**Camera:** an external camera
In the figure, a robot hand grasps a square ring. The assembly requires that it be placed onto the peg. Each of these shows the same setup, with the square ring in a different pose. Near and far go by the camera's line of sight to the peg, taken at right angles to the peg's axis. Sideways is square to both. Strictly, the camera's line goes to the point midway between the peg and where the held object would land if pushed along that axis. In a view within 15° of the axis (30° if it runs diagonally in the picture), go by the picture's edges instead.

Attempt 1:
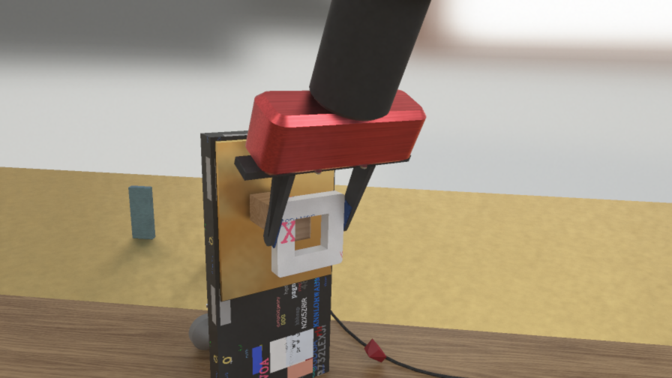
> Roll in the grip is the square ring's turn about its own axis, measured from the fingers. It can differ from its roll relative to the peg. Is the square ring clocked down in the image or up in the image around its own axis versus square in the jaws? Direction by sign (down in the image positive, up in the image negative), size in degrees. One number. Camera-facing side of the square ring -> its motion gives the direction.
0
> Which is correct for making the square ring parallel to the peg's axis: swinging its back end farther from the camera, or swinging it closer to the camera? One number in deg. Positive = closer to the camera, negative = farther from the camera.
0
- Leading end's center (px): x=304, y=230

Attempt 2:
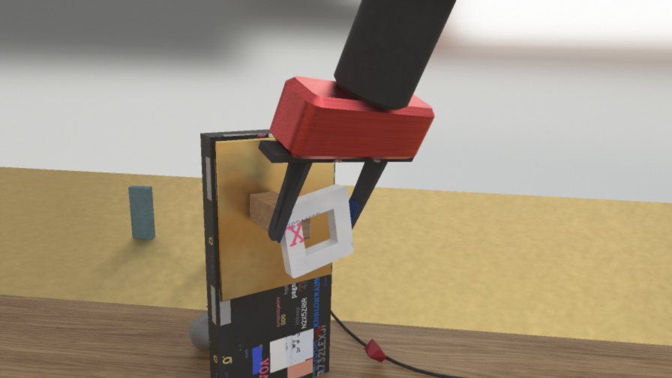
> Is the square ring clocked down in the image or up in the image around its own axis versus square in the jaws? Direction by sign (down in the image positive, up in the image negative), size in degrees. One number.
16
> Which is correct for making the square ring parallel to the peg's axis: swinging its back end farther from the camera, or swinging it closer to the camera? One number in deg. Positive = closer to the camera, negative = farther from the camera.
1
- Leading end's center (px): x=312, y=228

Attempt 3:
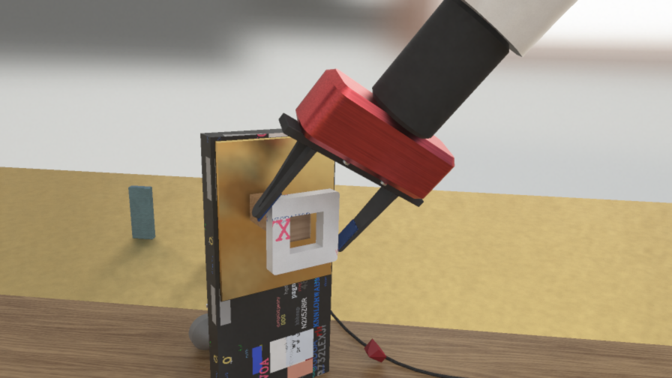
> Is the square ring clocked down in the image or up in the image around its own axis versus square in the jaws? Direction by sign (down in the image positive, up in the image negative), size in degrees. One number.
29
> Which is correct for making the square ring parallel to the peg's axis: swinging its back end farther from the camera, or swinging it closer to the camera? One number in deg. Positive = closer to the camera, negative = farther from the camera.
0
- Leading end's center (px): x=300, y=228

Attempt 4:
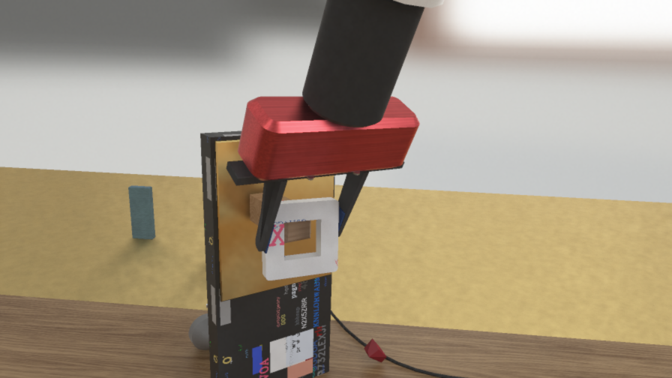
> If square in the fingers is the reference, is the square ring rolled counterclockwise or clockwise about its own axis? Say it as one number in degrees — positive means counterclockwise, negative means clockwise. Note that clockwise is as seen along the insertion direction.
0
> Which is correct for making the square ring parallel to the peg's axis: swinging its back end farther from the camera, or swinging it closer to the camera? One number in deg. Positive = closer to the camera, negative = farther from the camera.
-11
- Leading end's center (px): x=298, y=236

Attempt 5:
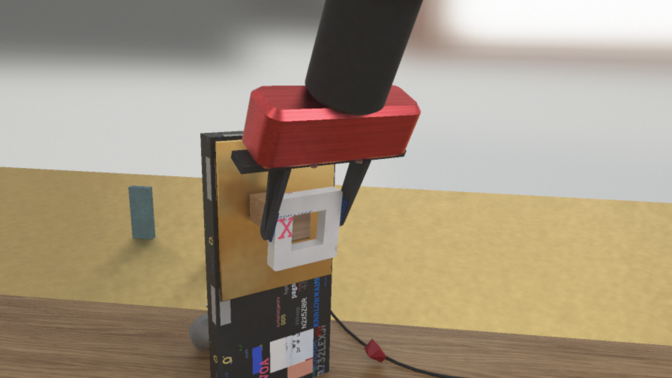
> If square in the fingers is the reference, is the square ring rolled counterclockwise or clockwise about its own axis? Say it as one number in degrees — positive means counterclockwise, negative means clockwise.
0
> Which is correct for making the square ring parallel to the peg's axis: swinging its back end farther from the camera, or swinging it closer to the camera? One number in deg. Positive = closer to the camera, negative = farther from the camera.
4
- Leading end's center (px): x=301, y=225

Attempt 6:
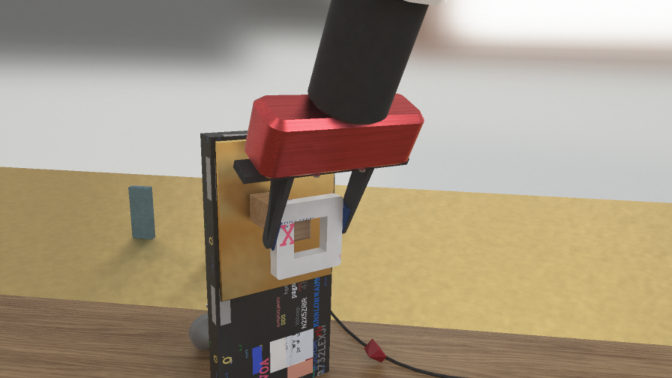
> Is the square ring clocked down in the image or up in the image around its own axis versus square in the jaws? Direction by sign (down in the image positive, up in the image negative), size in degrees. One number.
0
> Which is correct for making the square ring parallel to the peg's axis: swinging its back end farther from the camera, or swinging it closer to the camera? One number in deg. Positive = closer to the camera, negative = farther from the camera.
0
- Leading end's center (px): x=303, y=233
